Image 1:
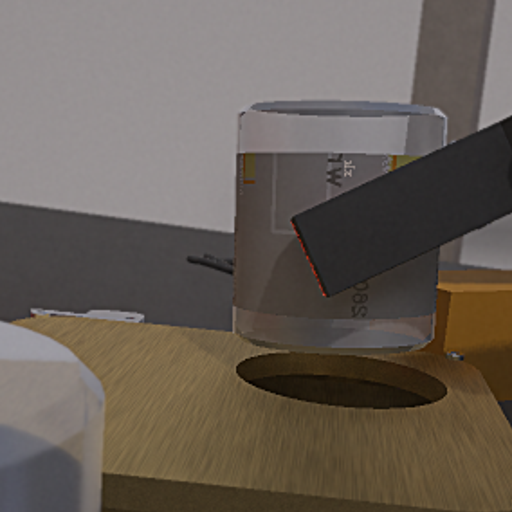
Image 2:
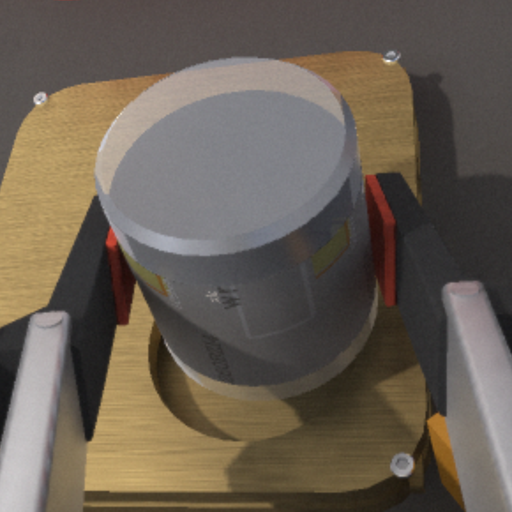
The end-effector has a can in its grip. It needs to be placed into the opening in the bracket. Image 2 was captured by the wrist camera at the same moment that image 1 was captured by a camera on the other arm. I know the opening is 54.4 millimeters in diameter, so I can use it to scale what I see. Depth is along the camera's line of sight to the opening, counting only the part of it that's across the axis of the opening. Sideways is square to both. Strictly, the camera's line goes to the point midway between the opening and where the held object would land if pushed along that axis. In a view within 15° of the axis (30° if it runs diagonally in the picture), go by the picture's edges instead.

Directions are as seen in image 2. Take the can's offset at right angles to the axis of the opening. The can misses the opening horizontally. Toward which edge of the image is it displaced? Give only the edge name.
right
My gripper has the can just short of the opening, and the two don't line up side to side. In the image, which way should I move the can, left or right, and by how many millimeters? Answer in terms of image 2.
Left, 6.8 mm
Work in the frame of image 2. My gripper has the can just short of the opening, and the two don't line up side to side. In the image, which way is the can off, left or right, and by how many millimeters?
Right, 6.8 mm
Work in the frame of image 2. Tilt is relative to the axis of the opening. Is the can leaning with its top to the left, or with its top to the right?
Top to the right
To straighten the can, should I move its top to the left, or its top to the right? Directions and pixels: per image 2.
Top to the left
